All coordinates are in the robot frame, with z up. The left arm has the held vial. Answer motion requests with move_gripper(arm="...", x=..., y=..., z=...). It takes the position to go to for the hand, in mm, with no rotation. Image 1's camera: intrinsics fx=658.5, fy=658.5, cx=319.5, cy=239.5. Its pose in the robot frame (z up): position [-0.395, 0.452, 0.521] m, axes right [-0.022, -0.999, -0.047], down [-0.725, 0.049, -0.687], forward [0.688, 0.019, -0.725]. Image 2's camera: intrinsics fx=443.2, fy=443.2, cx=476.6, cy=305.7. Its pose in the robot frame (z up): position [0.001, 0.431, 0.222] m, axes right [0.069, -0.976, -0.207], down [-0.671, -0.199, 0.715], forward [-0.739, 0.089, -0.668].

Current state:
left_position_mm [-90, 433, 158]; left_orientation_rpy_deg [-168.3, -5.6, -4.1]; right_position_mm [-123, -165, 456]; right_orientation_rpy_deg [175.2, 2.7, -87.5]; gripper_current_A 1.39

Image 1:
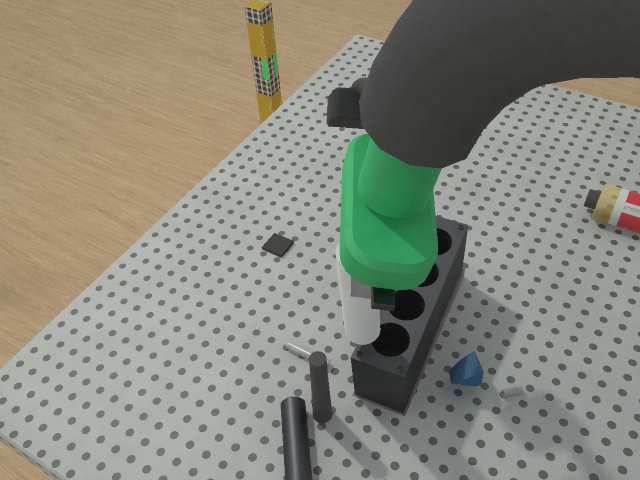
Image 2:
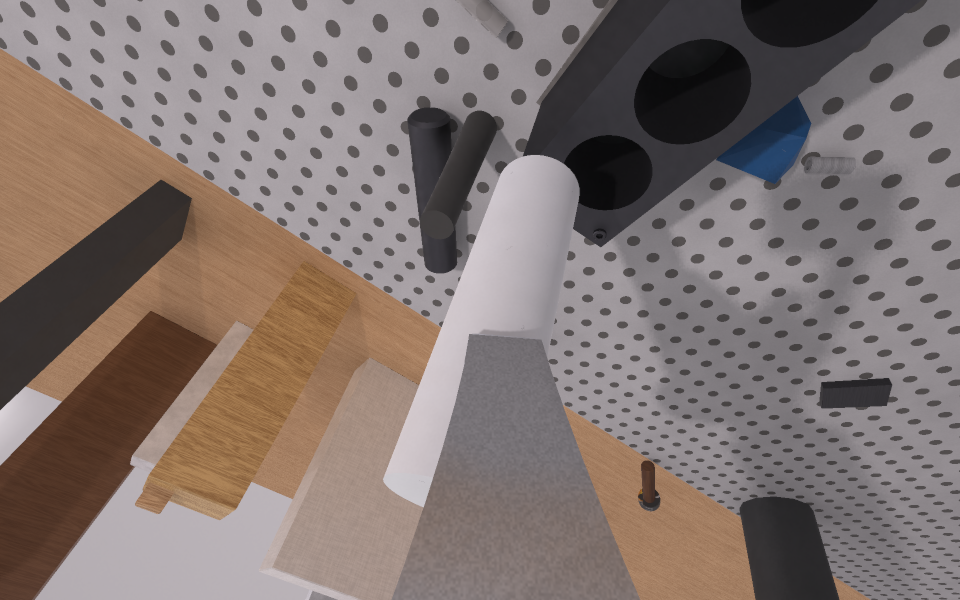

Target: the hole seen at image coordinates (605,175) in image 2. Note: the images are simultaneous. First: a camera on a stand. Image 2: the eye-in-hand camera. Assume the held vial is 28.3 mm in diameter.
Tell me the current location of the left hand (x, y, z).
[-90, 433, 158]

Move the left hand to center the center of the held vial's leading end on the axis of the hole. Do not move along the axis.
move_gripper(arm="left", x=-91, y=411, z=159)
